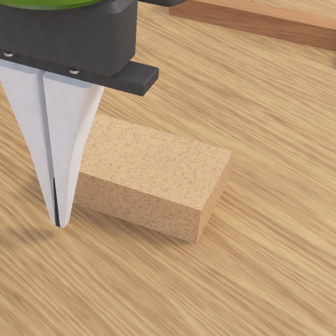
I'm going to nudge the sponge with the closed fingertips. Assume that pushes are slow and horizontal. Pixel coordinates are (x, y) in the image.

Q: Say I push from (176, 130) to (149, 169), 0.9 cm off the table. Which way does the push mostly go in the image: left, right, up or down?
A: down

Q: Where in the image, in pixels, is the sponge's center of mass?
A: (143, 173)

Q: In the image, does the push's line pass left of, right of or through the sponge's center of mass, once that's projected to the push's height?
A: Through it

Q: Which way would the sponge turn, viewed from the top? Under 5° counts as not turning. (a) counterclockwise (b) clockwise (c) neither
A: c
